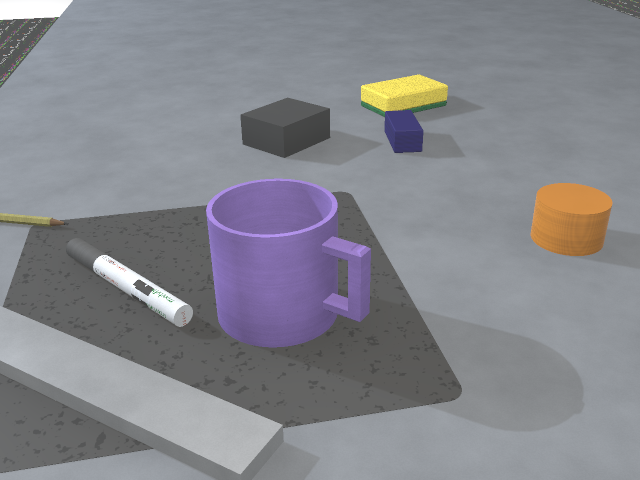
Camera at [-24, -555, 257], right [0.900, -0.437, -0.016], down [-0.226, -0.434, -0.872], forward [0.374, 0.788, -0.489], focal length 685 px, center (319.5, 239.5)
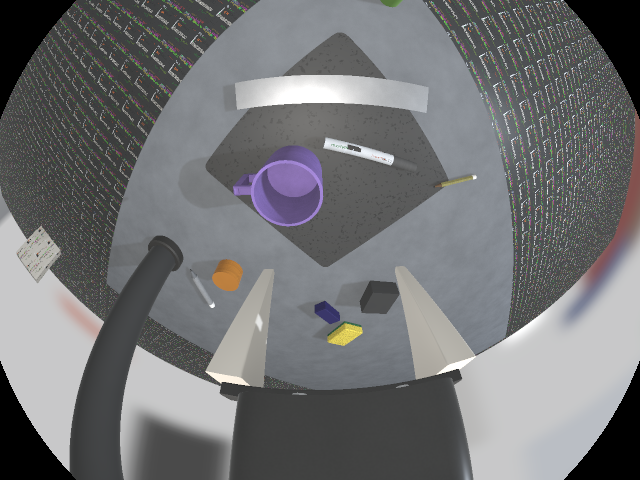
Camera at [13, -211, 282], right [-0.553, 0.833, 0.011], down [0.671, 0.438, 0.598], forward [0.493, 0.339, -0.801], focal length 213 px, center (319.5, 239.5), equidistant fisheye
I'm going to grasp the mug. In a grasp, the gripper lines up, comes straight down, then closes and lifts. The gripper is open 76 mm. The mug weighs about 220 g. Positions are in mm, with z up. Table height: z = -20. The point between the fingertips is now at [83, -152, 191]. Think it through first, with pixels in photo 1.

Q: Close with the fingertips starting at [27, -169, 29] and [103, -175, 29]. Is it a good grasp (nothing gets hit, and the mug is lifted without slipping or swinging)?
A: Open fingertips: [133, 271] and [248, 248]
Their height above the table: 49 mm
Way in: clear.
The fingers overlap it by 32 mm from their tips.
Width at the pads: 4 mm
Once gripped, the pads press on it head-on.
Weight: about 220 g
Center of mass: [282, 271], 45 mm horizontally from the middle of where it's gripped
The pads can hold that.
Answer: Yes
